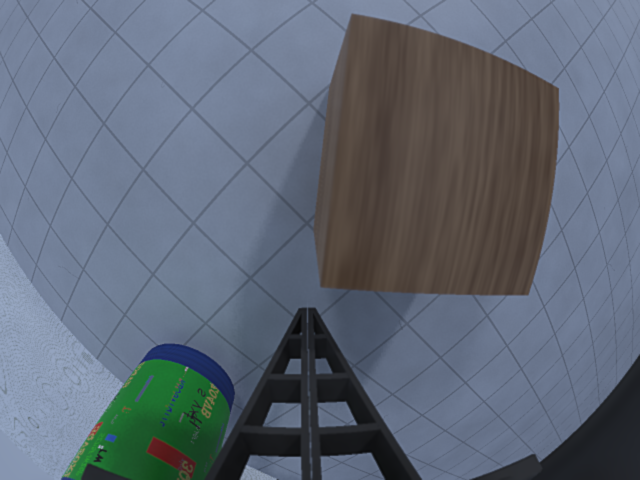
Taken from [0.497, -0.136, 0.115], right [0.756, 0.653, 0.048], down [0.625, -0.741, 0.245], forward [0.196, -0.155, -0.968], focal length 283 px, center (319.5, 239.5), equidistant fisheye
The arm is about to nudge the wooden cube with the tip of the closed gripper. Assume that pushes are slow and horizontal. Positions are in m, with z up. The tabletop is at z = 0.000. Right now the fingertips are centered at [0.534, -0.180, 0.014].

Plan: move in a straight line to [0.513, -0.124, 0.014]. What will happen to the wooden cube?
It slides, and turns clockwise by about 15° (seen from above).

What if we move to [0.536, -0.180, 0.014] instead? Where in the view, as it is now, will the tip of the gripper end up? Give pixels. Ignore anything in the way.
[310, 318]

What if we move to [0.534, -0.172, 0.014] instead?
[320, 302]

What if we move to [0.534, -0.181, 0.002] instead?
[305, 305]
